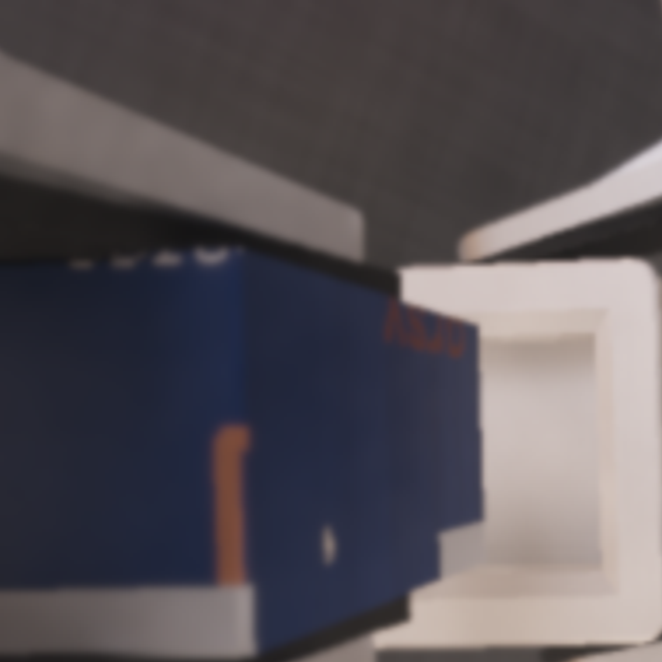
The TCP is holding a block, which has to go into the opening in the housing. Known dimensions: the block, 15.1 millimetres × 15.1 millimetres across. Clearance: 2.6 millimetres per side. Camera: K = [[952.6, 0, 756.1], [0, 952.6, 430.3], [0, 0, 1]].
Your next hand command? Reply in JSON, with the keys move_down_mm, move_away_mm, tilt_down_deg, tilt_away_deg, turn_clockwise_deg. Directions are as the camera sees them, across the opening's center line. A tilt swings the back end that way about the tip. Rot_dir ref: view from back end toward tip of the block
{"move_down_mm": 1.0, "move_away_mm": -0.1, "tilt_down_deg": 0, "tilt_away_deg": 0, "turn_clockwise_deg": 0}
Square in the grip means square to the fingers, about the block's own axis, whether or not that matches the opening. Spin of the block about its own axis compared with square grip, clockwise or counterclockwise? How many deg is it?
0°
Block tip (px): (369, 446)
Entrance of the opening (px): (473, 455)
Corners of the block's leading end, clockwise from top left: (252, 333), (481, 325), (488, 561), (259, 566)
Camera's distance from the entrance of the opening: 8.3 cm
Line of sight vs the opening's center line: 20°
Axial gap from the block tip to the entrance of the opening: 0.0184 m
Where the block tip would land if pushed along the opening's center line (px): (472, 443)
